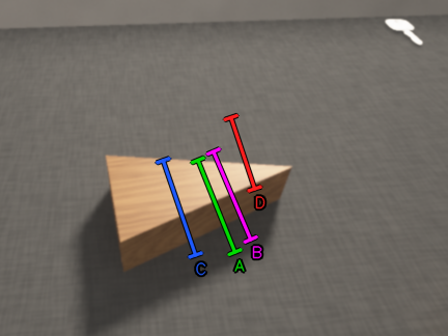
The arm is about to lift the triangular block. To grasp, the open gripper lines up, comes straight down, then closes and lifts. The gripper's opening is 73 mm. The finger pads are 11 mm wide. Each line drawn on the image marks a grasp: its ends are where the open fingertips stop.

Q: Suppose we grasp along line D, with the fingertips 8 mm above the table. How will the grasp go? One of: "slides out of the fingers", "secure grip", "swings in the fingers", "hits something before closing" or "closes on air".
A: hits something before closing
